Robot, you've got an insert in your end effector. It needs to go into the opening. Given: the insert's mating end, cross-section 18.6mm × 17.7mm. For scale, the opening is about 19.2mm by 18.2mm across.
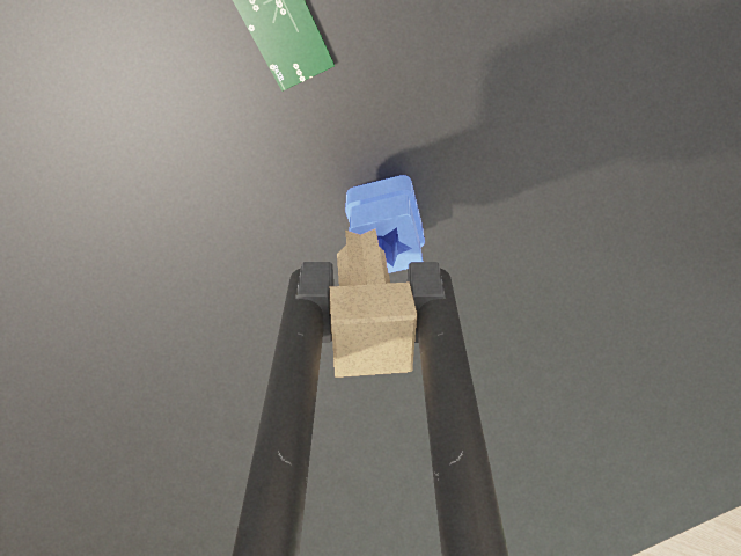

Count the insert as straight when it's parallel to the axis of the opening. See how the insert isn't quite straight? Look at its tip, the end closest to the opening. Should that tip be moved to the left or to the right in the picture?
Right
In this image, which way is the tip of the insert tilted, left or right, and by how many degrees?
Left, 5.1 degrees
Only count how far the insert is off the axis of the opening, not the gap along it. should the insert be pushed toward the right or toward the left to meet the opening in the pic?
toward the right
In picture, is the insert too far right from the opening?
No
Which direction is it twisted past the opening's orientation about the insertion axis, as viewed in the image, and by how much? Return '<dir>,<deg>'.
clockwise,15.4
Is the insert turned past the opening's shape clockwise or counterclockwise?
clockwise
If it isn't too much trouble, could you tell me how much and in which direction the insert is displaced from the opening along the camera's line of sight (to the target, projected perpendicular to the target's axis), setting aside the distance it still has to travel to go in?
2.3 mm toward the camera
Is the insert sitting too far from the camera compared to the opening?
No
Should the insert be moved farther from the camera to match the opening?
Yes
